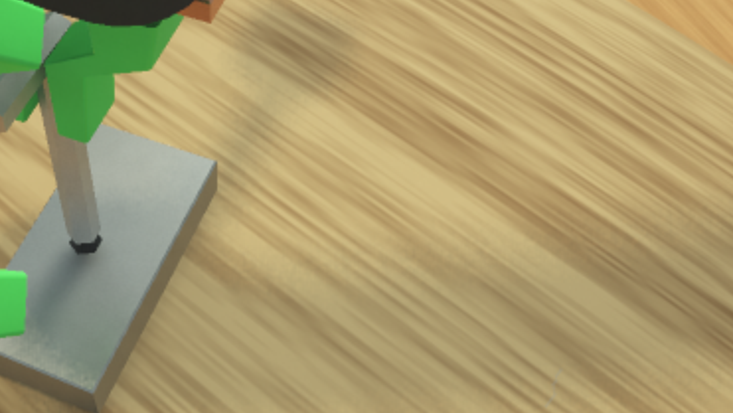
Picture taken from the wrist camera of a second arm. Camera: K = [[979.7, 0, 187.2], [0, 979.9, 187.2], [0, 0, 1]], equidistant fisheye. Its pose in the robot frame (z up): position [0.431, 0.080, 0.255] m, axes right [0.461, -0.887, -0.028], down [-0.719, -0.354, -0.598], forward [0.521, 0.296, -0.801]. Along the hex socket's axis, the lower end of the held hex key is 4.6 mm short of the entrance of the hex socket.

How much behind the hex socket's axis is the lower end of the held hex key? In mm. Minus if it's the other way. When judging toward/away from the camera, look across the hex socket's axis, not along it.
0.0
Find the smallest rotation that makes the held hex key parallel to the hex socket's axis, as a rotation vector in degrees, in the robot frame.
[1, -1, 0]
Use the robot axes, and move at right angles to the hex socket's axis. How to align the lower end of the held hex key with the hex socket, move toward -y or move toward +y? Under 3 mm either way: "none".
none
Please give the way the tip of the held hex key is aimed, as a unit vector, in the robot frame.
[-0.02, -0.02, -1.00]
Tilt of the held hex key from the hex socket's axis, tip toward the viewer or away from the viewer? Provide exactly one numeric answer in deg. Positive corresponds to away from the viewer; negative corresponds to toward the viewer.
-1
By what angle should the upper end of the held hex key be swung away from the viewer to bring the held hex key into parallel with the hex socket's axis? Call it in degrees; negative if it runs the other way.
-1
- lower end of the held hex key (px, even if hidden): x=84, y=232
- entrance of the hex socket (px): x=85, y=241
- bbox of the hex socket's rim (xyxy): [69, 228, 101, 254]
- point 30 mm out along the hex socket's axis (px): x=73, y=179
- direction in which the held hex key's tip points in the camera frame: [0.03, 0.62, 0.79]
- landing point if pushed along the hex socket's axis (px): x=86, y=241
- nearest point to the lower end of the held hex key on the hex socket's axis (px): x=84, y=232
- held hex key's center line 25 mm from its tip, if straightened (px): x=73, y=180
